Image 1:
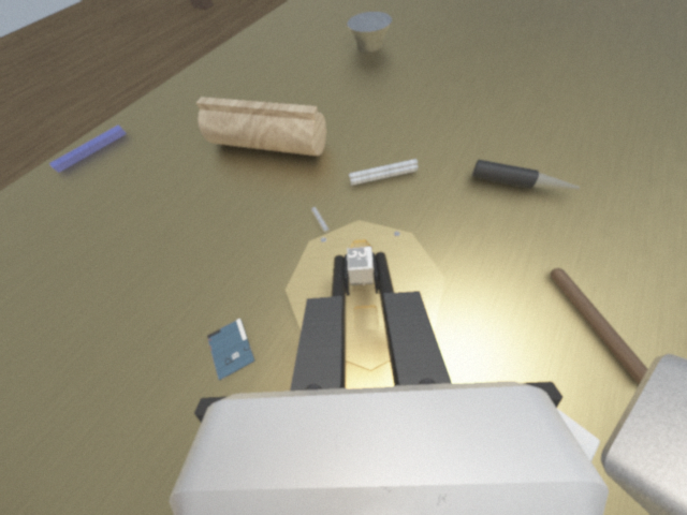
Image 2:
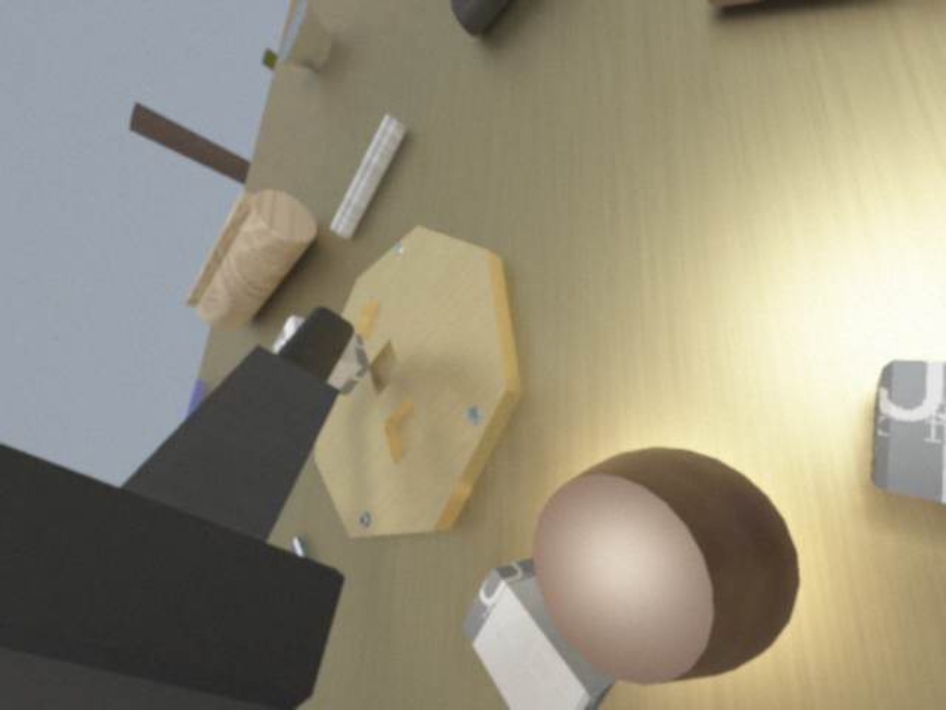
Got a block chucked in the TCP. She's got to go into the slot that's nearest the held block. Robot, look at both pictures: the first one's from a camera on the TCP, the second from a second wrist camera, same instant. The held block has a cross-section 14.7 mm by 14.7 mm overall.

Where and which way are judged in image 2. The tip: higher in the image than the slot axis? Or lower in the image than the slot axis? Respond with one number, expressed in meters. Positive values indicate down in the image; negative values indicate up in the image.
0.0012

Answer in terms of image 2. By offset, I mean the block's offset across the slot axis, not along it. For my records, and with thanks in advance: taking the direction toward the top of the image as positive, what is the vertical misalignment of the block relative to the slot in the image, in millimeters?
-1.2 mm

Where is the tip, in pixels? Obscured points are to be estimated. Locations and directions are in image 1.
[361, 275]

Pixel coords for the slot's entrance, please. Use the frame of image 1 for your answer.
[363, 280]

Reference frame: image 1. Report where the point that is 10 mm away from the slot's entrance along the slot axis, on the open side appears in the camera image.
[362, 274]

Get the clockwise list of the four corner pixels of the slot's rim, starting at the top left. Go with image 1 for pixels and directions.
[351, 271], [373, 270], [375, 289], [352, 291]

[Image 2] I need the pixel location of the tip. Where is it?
[356, 365]

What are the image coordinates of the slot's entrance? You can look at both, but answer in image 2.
[383, 368]

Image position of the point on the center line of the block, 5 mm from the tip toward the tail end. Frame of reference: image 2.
[342, 362]

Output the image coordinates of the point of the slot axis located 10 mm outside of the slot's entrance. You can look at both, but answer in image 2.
[358, 362]

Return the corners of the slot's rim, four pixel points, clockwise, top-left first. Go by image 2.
[389, 338], [400, 370], [376, 398], [368, 366]

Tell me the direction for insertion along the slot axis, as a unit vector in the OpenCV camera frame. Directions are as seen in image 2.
[0.69, 0.22, 0.69]

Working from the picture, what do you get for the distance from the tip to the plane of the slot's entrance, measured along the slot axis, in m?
0.0102 m

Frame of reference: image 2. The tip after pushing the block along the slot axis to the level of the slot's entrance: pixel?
[382, 371]

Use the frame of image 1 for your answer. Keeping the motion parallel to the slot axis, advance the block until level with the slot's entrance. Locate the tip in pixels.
[361, 281]

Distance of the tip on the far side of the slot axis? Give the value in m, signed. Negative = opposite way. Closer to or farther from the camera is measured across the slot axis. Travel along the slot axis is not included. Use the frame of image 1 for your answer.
-0.0006
